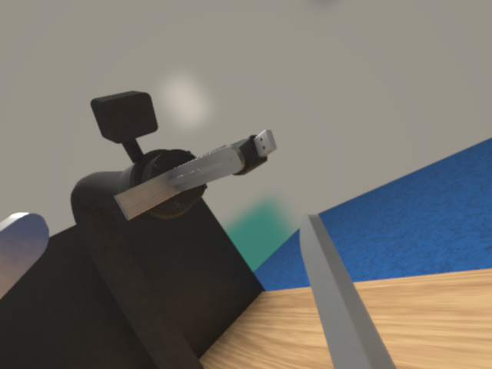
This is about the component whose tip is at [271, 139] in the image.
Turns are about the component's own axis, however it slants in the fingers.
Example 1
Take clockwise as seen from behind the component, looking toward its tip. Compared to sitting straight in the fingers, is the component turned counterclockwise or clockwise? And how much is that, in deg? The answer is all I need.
20° counterclockwise
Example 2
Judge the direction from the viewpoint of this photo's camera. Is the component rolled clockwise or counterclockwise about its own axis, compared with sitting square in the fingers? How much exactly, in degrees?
20° clockwise
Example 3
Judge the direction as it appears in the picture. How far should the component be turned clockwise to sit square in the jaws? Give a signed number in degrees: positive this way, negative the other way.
-20
